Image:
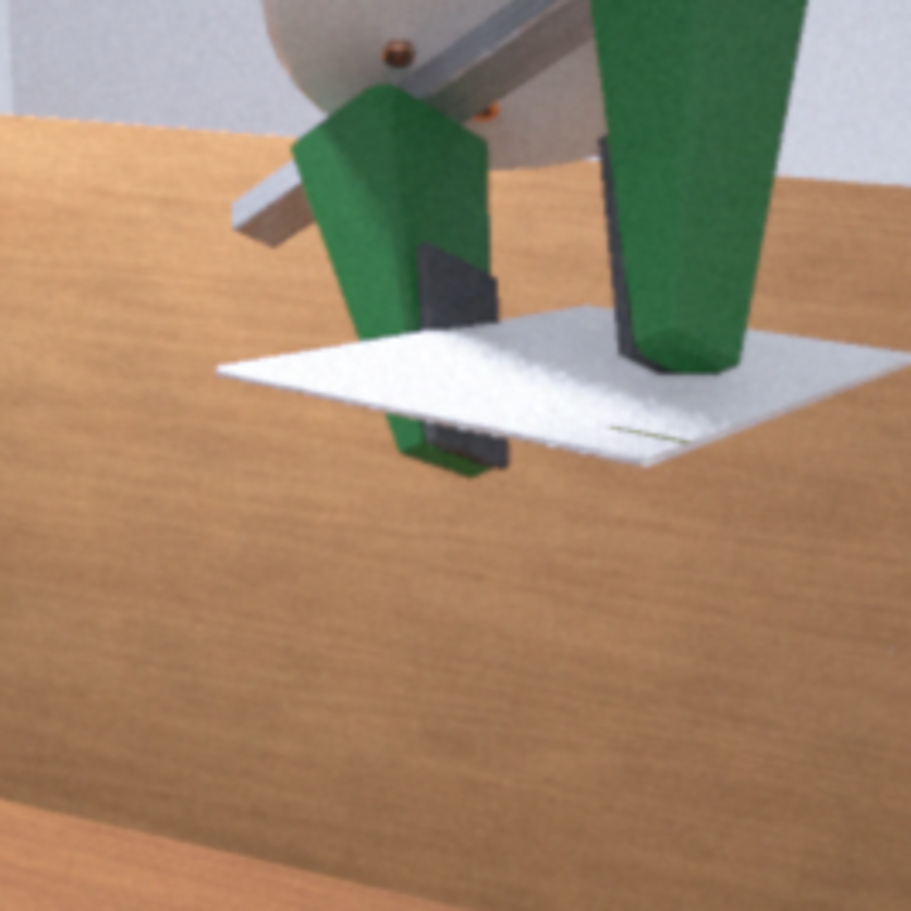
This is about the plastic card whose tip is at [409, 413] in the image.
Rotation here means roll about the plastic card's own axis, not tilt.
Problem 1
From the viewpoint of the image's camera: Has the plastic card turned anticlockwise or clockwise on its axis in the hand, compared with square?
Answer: clockwise
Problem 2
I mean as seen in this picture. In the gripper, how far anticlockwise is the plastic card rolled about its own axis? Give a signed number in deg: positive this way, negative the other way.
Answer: -30
